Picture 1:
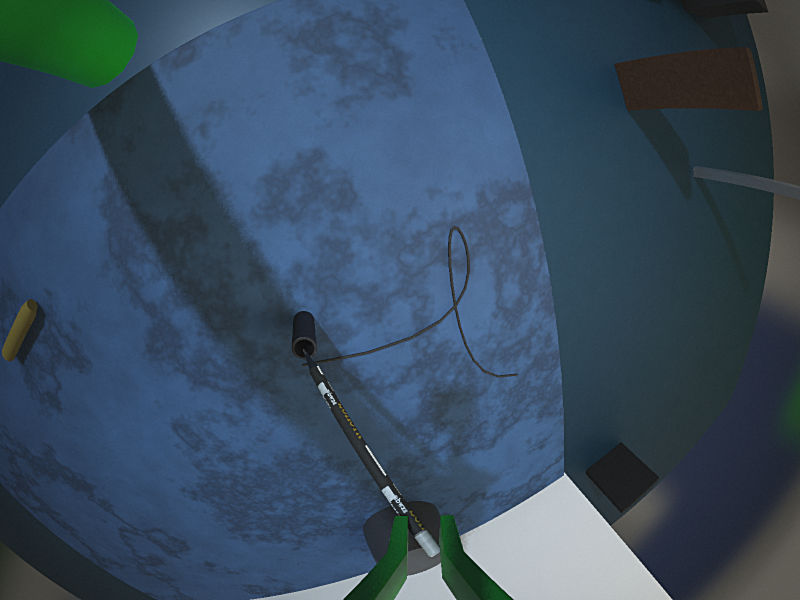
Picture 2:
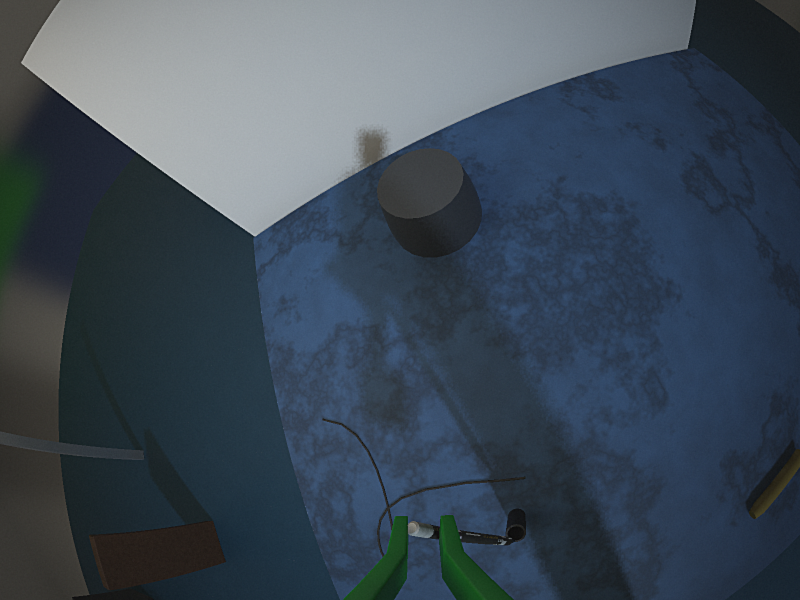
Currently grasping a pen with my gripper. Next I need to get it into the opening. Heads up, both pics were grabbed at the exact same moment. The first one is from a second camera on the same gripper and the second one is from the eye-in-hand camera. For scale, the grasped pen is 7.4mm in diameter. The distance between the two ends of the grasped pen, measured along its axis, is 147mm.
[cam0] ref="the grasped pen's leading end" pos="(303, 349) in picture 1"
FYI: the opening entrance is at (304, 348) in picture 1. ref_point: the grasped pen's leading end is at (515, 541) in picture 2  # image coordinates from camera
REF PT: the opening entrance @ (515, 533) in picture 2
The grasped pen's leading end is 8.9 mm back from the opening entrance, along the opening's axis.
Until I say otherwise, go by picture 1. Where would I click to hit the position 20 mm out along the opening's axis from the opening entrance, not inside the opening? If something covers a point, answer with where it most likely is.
(304, 363)
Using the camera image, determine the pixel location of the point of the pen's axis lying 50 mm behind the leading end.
(338, 410)
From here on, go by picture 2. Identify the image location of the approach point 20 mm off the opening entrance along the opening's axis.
(515, 542)
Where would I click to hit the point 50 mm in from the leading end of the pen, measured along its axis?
(491, 539)
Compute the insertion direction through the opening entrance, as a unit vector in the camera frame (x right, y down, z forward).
[0.34, 0.32, 0.88]
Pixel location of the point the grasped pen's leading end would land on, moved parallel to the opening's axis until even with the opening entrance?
(515, 537)
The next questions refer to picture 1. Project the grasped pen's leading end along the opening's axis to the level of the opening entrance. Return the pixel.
(303, 343)
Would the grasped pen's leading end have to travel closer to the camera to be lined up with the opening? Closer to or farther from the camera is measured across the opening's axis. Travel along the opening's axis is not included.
No
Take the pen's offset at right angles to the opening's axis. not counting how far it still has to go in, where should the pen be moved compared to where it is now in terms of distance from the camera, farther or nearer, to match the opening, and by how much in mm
farther, 4.0 mm
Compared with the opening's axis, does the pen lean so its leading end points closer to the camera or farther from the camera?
Closer
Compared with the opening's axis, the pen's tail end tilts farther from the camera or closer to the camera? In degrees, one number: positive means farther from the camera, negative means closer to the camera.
22
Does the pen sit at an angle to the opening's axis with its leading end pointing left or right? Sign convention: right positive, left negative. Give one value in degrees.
-22
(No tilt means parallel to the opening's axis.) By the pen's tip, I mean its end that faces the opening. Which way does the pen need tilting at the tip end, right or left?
Right
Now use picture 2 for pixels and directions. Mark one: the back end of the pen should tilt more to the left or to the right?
right
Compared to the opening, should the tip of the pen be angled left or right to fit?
Left.
